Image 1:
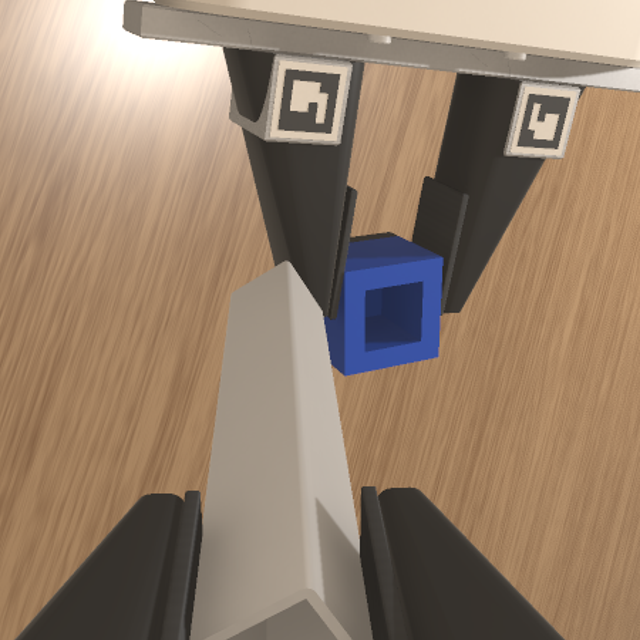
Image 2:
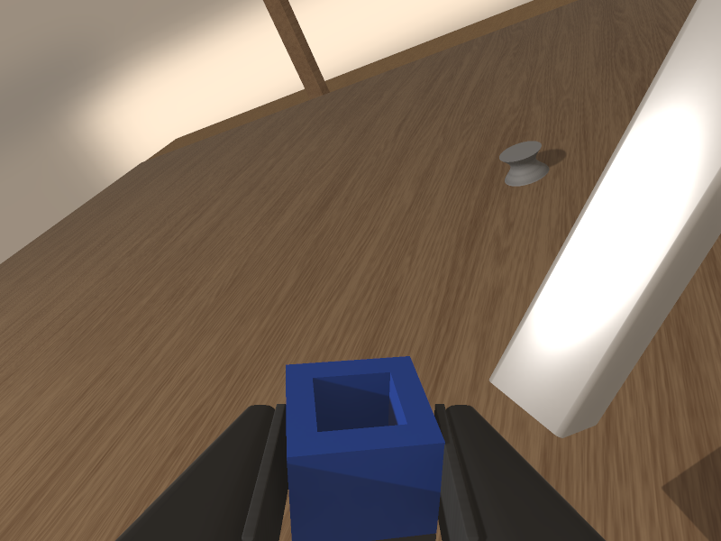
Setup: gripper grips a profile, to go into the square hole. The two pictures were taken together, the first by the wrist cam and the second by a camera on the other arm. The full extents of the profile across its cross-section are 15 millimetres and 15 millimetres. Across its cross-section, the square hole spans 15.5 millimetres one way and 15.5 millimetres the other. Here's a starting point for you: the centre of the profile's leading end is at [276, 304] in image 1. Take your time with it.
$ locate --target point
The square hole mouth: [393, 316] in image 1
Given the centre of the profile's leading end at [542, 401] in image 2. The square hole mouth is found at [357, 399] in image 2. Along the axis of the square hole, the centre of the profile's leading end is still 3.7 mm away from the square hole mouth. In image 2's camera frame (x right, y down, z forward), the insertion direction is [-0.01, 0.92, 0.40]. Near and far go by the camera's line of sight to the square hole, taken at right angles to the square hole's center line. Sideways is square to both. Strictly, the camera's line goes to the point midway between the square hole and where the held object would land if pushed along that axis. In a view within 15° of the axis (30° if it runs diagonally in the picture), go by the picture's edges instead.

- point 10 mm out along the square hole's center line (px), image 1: [415, 331]
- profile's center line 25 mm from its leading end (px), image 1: [278, 353]
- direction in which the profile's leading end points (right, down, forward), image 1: [-0.02, -0.34, 0.94]
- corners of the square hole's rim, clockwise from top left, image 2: [312, 377], [390, 372], [407, 424], [317, 432]
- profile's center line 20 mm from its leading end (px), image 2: [602, 302]
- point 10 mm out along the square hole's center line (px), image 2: [357, 353]
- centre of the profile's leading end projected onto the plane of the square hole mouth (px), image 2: [539, 418]
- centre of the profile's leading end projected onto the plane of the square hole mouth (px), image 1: [270, 299]

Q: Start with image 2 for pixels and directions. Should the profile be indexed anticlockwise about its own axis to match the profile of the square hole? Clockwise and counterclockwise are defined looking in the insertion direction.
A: no

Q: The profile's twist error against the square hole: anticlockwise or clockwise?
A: The twist error is anticlockwise.

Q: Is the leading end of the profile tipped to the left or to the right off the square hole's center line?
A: left

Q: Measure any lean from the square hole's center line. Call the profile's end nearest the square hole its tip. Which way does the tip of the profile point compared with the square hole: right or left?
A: Left

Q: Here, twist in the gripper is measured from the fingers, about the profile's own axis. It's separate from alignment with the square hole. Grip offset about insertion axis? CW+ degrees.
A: -31°

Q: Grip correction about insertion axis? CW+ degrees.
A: +31°

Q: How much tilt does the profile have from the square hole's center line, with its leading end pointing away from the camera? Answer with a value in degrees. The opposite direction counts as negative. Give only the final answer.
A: -9

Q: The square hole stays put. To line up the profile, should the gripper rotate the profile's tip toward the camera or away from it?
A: Rotate the tip 9° away from the camera.

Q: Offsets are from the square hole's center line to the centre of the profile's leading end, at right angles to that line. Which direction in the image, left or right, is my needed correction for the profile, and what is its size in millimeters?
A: Left, 32.5 mm

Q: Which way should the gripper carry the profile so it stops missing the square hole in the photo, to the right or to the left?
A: It should carry it to the left.
